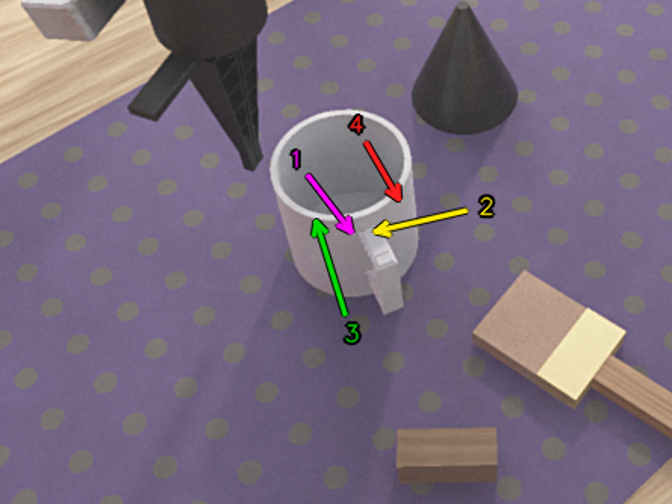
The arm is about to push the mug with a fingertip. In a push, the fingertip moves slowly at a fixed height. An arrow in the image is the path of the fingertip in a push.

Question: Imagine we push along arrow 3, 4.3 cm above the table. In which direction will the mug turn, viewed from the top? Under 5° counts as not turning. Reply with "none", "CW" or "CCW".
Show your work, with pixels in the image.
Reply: The push goes from [345, 314] to [316, 221].
In the image, it goes mostly up.
The center of mass is at [353, 218]. Projected to the push's height, it's at [351, 208].
The push's line passes left of the center of mass.
Pushing up, left of the center of mass, turns it clockwise.
Answer: CW
